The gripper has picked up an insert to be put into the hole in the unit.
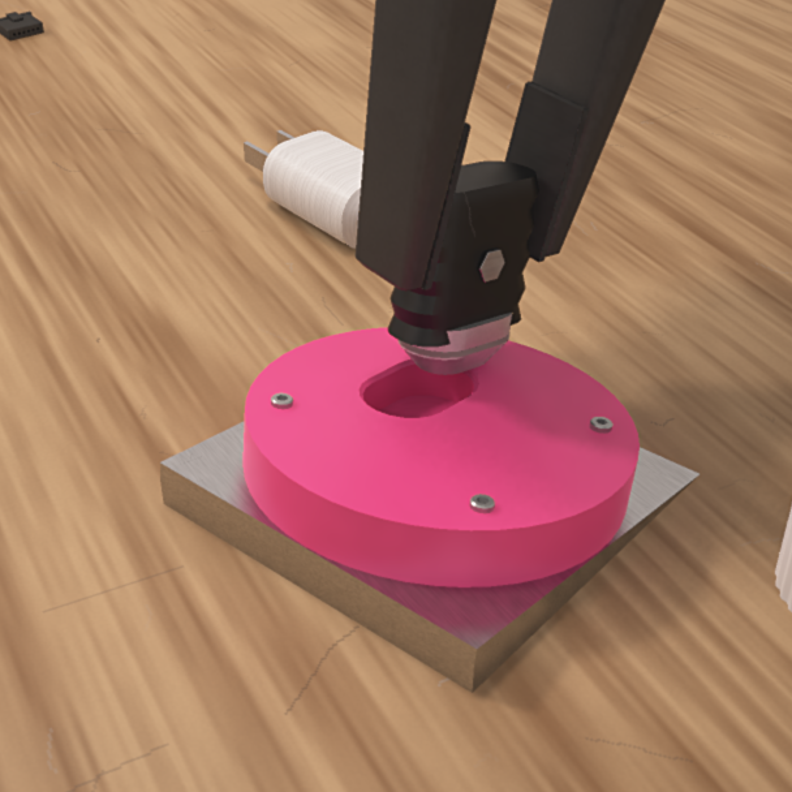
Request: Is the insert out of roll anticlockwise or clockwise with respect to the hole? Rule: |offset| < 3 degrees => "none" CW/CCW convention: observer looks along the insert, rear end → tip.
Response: clockwise

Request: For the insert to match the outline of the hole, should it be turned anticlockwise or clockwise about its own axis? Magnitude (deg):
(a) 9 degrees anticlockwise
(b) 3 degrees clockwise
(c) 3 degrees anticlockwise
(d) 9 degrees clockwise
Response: a

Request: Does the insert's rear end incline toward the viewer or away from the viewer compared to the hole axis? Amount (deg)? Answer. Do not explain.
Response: 4 degrees away

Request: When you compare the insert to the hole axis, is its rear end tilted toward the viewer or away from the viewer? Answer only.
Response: away

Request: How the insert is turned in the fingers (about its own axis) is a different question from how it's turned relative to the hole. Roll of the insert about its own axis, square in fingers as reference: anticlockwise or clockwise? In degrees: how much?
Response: 1 degree clockwise

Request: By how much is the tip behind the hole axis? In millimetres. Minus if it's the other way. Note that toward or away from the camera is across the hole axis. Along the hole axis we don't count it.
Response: 12.5

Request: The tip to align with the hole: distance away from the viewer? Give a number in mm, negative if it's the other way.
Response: -12.5

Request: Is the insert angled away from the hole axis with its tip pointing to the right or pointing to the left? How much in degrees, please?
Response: 1 degree right

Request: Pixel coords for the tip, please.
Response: [451, 361]

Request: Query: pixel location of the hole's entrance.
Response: [419, 386]

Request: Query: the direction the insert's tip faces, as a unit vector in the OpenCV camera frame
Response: [-0.05, 0.88, 0.47]

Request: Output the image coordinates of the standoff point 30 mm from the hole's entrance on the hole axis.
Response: [434, 260]

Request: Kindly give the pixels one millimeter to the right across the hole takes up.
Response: 4.6

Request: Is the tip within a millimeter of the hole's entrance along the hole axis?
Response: yes

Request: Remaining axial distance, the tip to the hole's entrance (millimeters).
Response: 0.7 mm

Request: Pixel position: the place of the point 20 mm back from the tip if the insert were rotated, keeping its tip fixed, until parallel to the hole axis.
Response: [461, 280]

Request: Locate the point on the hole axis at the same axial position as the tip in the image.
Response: [420, 384]

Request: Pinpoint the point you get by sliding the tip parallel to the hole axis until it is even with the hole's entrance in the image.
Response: [450, 363]

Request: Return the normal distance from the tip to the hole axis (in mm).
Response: 14.0
